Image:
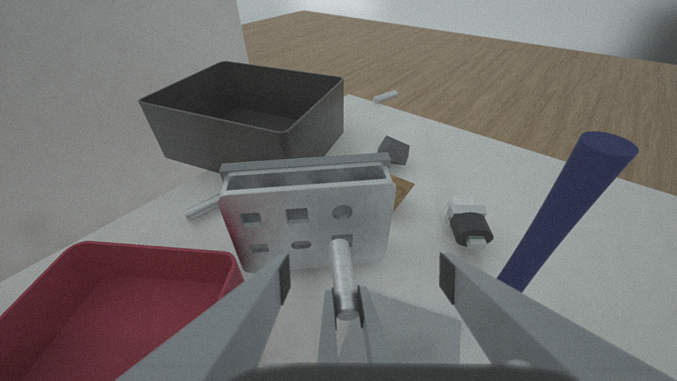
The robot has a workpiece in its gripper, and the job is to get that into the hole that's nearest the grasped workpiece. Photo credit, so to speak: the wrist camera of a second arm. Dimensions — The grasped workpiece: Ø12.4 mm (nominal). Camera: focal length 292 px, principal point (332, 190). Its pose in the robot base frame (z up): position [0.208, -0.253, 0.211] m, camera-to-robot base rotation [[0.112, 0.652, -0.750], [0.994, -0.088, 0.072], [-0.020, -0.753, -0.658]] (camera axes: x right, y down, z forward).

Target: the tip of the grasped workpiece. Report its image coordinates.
(338, 244)
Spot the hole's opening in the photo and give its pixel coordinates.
(342, 212)
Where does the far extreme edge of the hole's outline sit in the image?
(343, 219)
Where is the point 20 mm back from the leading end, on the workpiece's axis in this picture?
(342, 272)
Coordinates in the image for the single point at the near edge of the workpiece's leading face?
(337, 238)
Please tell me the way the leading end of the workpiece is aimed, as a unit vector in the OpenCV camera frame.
[-0.09, -0.66, 0.75]
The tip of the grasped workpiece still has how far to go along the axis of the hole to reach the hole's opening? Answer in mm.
26.8 mm
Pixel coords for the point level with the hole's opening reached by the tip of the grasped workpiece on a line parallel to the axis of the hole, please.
(334, 213)
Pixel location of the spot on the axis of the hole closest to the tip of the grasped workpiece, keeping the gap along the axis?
(347, 243)
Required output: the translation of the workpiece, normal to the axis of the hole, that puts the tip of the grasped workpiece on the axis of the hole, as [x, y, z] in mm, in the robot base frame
[0.1, 5.5, -0.1]
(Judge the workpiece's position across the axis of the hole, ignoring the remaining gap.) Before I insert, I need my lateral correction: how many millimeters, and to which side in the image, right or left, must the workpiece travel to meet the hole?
5.4 mm, right
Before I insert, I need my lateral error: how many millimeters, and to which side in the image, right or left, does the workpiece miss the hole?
5.4 mm, left
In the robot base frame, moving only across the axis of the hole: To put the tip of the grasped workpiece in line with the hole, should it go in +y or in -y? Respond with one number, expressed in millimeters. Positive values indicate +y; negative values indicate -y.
5.5
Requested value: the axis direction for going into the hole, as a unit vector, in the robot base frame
[-1.00, 0.02, 0.00]
